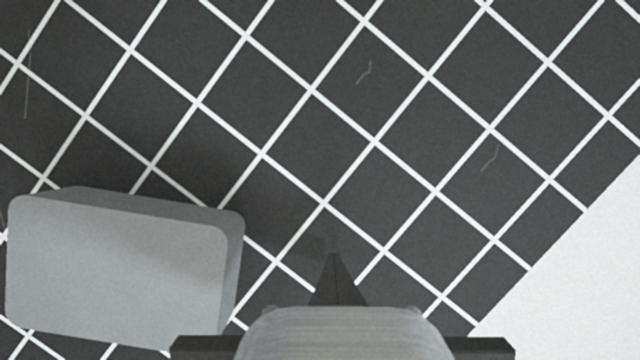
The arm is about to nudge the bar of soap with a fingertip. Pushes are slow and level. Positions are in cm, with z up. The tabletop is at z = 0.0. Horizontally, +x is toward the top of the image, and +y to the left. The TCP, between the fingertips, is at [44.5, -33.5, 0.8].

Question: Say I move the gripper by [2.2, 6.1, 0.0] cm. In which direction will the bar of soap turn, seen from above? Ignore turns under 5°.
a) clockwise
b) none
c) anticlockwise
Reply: c

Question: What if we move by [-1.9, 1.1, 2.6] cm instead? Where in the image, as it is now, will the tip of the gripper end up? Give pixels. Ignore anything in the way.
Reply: [305, 338]

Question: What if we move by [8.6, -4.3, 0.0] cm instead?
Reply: [436, 69]

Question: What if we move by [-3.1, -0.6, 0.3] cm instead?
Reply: [345, 329]
